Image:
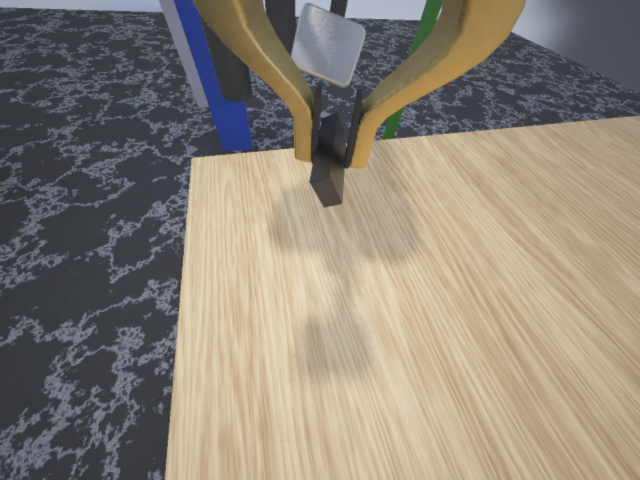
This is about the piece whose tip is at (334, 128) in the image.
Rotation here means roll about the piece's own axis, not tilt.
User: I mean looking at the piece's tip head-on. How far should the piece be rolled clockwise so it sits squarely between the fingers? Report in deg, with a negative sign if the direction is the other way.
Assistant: -27

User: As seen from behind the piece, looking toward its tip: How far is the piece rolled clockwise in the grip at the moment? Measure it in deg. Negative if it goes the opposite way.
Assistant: -27

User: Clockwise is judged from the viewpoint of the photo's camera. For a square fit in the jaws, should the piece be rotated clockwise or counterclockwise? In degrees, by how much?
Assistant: 27° clockwise
